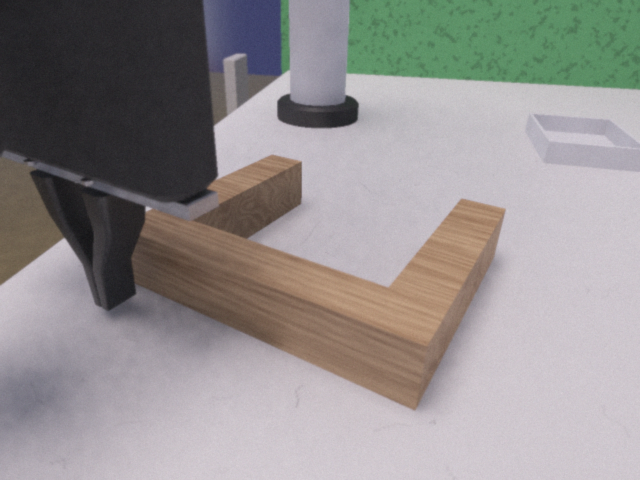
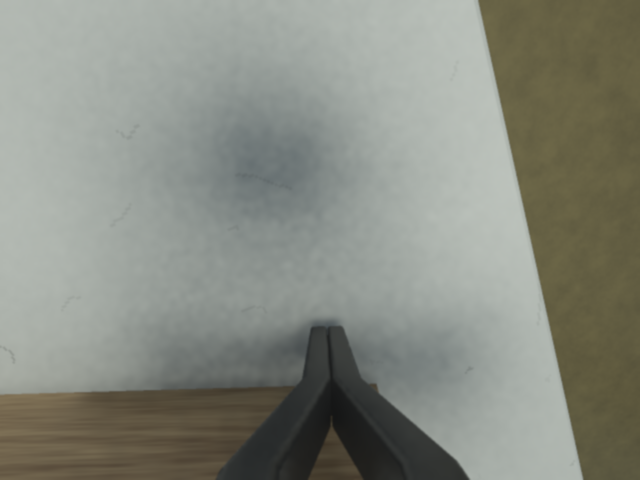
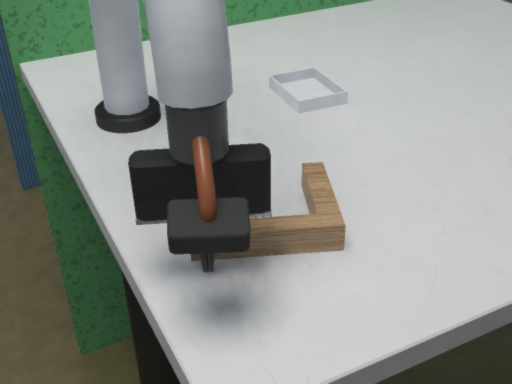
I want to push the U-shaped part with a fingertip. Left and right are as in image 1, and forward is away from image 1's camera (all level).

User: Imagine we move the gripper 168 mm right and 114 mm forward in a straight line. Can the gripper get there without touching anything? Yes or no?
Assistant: No
